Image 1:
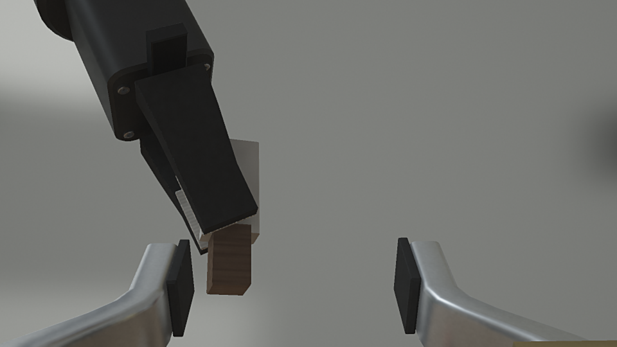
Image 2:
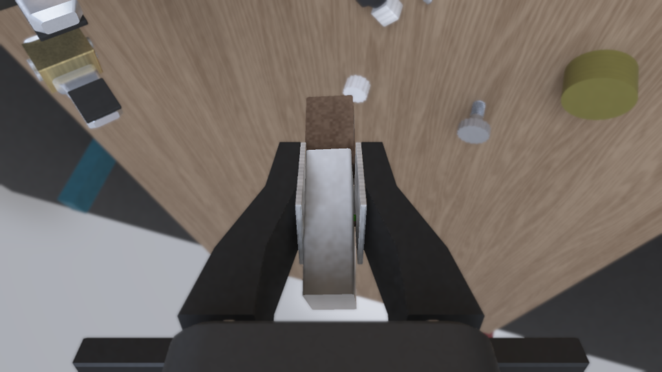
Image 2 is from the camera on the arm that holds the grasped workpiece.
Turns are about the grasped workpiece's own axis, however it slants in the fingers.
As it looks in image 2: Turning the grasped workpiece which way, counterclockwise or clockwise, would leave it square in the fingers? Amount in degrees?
5 deg clockwise

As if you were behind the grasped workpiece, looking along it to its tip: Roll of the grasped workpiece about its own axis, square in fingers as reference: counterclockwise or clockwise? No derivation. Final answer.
counterclockwise
